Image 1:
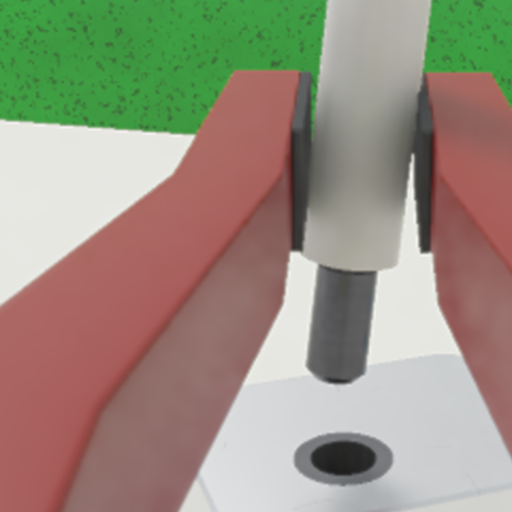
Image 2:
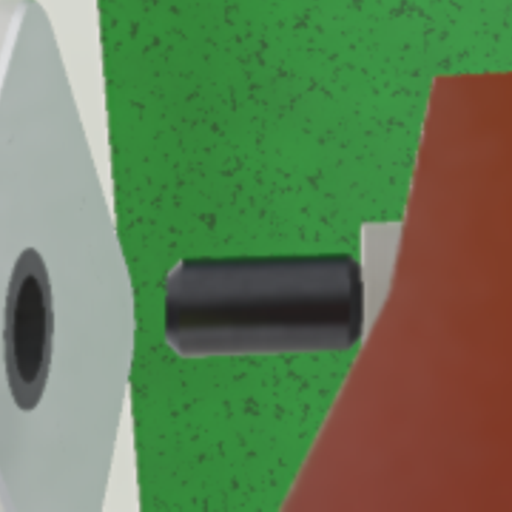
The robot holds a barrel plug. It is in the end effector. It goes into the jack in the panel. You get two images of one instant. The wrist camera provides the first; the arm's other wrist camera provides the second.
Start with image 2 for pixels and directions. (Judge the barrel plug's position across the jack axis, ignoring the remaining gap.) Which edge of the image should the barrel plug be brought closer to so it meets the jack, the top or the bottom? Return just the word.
bottom
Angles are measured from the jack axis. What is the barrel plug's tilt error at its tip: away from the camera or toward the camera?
The tip is off by 10° toward the camera.
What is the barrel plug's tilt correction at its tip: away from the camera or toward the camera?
The tip needs 10° away from the camera.
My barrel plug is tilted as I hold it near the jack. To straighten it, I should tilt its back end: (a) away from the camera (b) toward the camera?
b
